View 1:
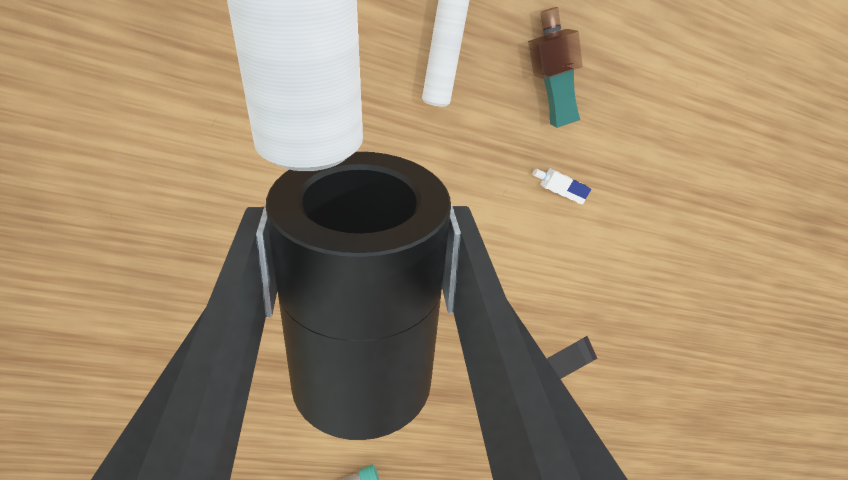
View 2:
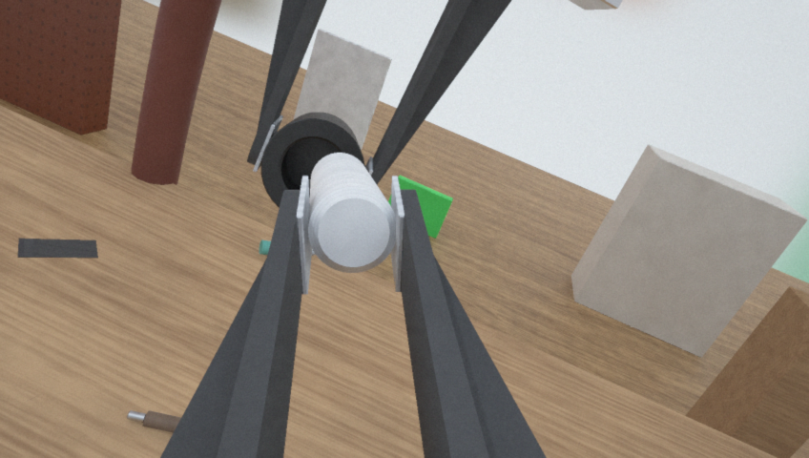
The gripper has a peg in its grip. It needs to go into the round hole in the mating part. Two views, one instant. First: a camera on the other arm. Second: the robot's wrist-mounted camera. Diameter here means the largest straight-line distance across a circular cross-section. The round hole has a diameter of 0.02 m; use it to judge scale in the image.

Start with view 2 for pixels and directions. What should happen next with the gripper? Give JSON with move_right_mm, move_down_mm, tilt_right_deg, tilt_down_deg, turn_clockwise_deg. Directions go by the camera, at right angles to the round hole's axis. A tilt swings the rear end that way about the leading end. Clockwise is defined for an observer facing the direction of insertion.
{"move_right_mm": -7.9, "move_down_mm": -1.4, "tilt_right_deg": -2, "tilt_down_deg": 0, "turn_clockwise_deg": 0}
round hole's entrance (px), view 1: (360, 195)
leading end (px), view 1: (310, 148)
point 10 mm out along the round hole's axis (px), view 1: (359, 145)
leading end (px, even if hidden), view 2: (339, 180)
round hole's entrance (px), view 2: (313, 171)
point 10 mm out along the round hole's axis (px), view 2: (312, 176)
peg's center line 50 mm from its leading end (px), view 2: (350, 219)
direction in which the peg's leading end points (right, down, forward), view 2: [-0.16, -0.25, 0.96]
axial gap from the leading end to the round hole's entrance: 11 mm
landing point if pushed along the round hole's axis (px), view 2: (339, 175)
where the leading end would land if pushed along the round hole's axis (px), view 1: (314, 203)

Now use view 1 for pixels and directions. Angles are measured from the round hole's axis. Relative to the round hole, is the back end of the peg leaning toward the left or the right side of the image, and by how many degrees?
Toward the left side, 2.0 degrees
